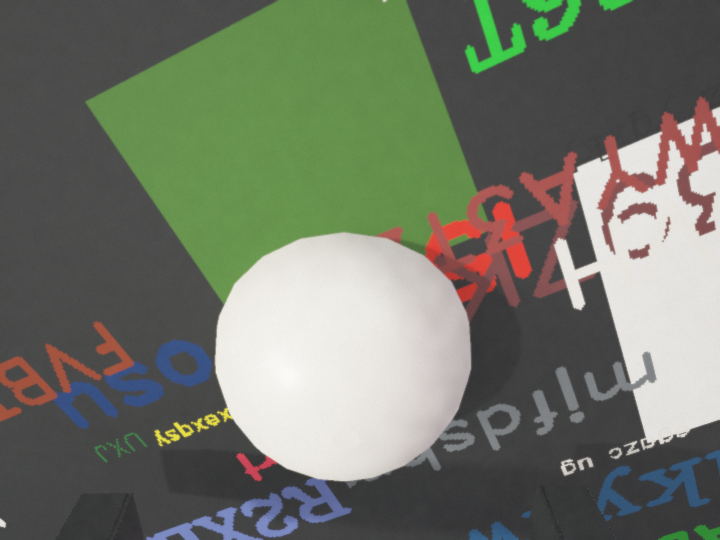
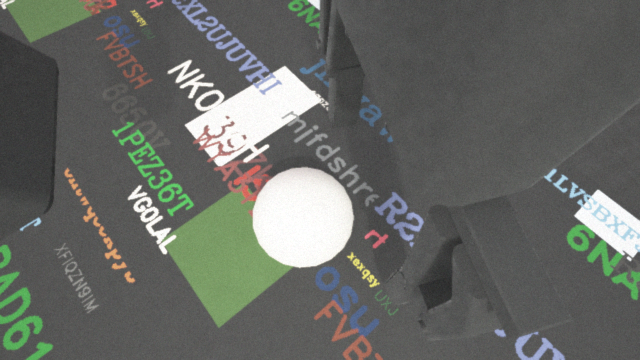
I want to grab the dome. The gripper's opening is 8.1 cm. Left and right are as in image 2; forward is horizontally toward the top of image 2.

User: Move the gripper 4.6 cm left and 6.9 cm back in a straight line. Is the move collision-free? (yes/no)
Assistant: no
